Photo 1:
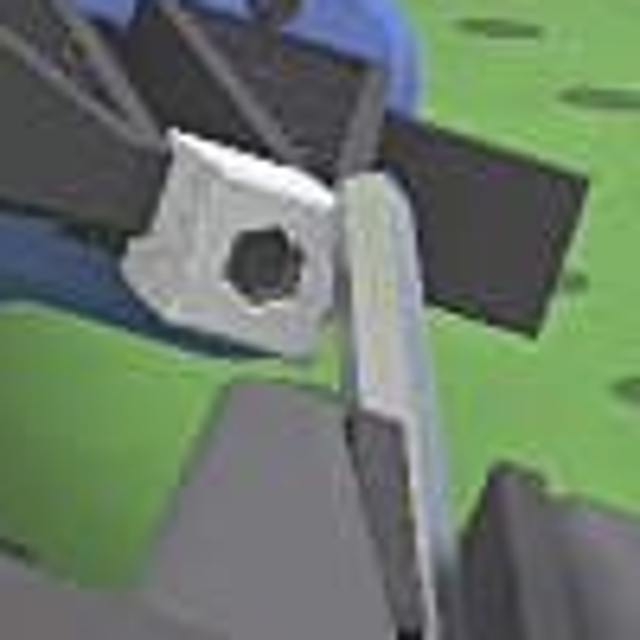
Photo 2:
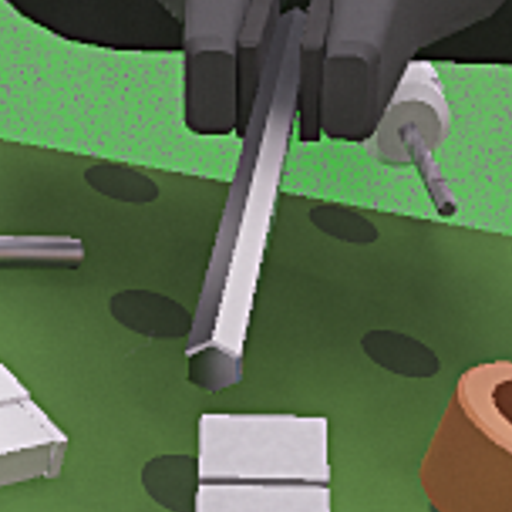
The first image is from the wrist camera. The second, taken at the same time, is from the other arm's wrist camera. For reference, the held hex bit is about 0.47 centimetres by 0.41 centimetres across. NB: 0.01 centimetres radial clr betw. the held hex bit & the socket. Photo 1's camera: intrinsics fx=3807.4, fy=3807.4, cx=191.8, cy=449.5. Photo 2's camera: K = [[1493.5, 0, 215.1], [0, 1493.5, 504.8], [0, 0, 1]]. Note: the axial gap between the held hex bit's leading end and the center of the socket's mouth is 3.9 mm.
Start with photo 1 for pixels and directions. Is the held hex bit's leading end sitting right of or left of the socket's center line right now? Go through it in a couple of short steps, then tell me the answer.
Tip at [368, 207], socket at [265, 268]
Gap along the axis ≈ 3.9 mm
Pushed straight in, it lands at [356, 200]
Its miss has a component of 90.6 px right
Scale that way ≈ 16.77 px/mm
Offset = 90.6 / 16.77 = 5.4 mm
Final answer: Right

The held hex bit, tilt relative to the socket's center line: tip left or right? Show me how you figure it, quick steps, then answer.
Tip at [368, 207]
30 mm back along its center line: [384, 363]
If it were straight, that would be at [478, 276]
The difference has a component of 90.8 px left
At about 19.54 px/mm, that's 90.8 / 19.54 = 4.6 mm
Its tail end leans asin(4.6 / 30) = 9° that way, so its tip points right
Final answer: Right

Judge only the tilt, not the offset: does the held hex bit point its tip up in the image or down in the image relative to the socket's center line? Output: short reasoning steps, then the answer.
Tip at [368, 207]
30 mm back along its center line: [384, 363]
If it were straight, that would be at [478, 276]
The difference has a component of 87.7 px down in the image
At about 19.71 px/mm, that's 87.7 / 19.71 = 4.4 mm
Its tail end leans asin(4.4 / 30) = 8° that way, so its tip points up in the image
Final answer: Up

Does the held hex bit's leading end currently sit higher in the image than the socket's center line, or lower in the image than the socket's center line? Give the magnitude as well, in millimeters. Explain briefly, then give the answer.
Tip at [368, 207], socket at [265, 268]
Gap along the axis ≈ 3.9 mm
Pushed straight in, it lands at [356, 200]
Its miss has a component of 66.6 px up in the image
Scale that way ≈ 16.9 px/mm
Offset = 66.6 / 16.9 = 3.9 mm
Final answer: Higher, 3.9 mm
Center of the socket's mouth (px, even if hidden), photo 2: [261, 459]
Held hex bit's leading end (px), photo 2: [212, 369]
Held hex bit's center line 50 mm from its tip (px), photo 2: [272, 120]
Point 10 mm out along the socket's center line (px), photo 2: [261, 371]
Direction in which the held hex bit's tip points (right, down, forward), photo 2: [-0.12, 0.58, -0.81]
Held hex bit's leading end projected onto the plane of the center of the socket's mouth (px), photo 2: [210, 405]

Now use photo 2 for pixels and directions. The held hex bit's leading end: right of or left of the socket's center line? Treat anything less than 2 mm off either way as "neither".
Left

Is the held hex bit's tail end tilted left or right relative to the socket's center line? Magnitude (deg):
Right, 6°

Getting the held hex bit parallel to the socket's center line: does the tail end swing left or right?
Left
